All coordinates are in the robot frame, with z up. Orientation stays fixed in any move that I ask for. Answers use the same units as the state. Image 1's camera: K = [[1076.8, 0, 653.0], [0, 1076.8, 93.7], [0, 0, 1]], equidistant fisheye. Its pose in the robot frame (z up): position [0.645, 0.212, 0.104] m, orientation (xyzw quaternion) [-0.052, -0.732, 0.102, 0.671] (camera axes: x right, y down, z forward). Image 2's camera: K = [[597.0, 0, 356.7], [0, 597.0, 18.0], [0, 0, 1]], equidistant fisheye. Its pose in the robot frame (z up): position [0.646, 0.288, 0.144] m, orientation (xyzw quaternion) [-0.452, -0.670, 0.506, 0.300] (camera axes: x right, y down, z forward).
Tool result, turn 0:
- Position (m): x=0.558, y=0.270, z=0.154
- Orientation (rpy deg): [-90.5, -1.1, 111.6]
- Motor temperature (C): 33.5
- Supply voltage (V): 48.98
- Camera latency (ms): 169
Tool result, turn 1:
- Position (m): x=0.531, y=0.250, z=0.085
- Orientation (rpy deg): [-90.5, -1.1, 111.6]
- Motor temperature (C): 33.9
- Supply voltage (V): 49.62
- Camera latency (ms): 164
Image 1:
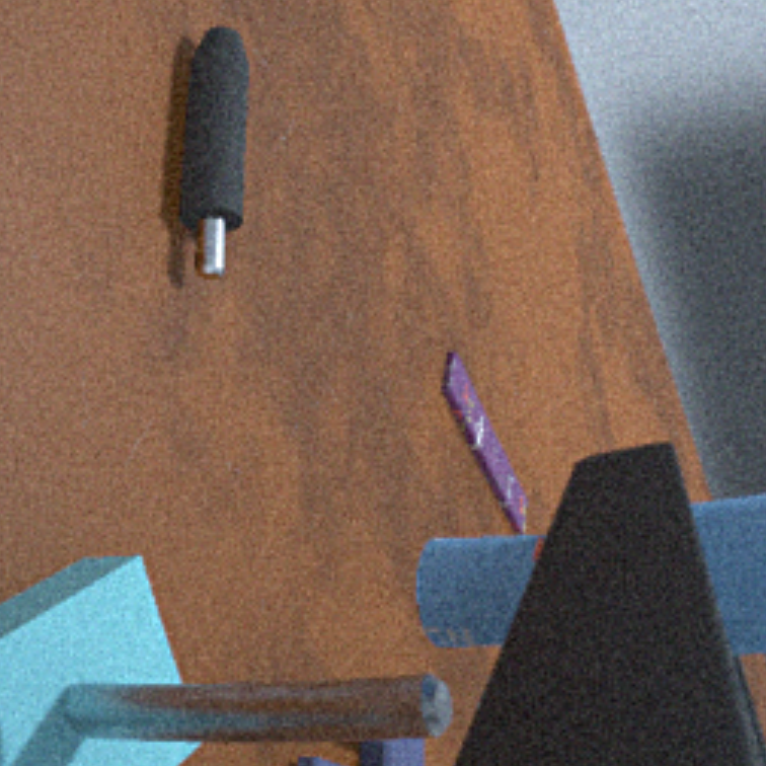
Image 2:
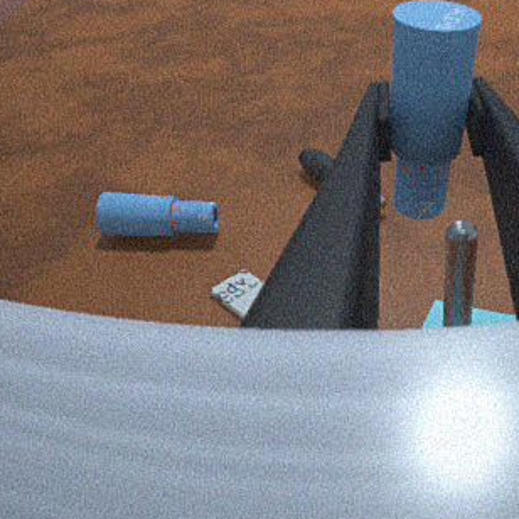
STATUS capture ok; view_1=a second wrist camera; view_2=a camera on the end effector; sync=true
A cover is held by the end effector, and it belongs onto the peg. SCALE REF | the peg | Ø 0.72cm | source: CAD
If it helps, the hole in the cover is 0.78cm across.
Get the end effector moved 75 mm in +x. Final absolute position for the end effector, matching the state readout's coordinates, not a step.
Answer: x=0.606, y=0.250, z=0.085
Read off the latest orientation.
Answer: [-90.5, -1.1, 111.6]
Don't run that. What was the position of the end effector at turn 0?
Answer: x=0.558, y=0.270, z=0.154
